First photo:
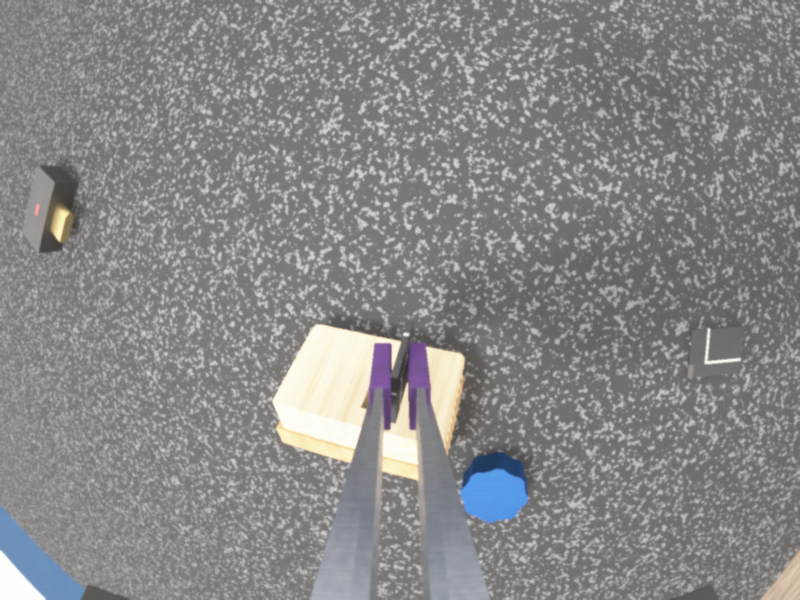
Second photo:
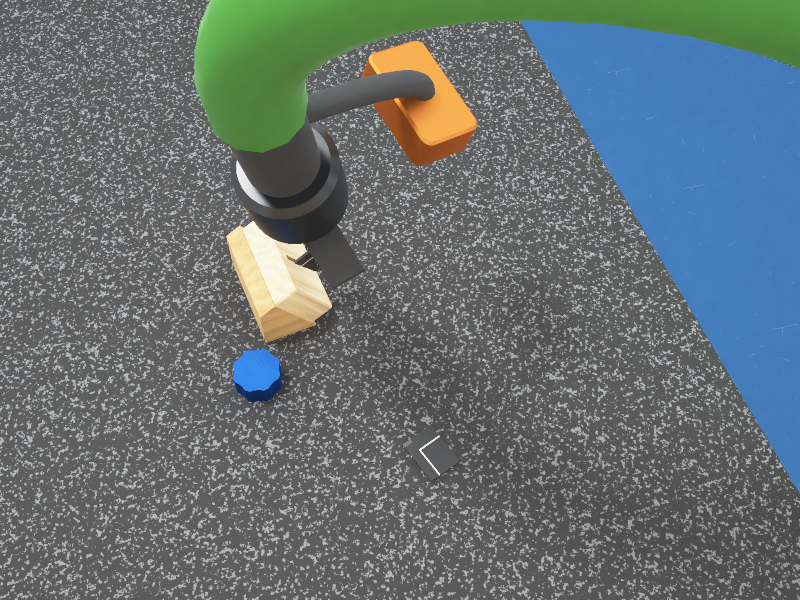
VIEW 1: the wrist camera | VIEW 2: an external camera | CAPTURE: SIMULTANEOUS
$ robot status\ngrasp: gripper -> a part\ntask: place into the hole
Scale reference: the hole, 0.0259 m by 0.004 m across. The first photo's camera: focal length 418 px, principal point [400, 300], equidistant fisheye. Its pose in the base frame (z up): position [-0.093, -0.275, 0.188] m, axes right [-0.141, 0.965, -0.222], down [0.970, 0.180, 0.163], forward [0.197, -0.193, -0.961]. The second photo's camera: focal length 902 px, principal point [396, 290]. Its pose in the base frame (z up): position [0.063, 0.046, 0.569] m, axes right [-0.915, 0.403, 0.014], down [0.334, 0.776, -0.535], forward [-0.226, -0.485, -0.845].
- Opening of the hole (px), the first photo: [375, 383]
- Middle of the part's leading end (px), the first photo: [400, 396]
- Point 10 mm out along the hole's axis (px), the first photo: [374, 368]
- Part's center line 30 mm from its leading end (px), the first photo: [402, 350]
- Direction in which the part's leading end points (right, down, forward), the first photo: [-0.02, 0.68, 0.73]
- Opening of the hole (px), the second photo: [297, 262]
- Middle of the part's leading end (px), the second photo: [304, 266]
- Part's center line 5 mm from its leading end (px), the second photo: [310, 262]
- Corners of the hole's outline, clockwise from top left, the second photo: [285, 254], [306, 265], [308, 269], [287, 258]
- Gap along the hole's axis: 7 mm
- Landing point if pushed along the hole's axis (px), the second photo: [297, 272]
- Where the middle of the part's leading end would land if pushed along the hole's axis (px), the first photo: [400, 406]
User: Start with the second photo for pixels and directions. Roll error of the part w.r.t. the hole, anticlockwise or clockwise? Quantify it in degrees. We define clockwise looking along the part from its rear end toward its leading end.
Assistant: Anticlockwise, 2°
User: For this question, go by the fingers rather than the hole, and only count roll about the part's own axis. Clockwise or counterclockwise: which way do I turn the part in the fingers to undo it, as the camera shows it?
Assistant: counterclockwise
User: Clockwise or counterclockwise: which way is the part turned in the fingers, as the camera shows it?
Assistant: clockwise
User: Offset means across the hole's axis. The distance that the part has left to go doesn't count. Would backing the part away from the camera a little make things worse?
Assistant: No
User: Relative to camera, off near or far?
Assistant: Near
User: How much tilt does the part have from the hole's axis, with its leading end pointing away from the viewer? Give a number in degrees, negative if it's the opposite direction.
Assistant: +4
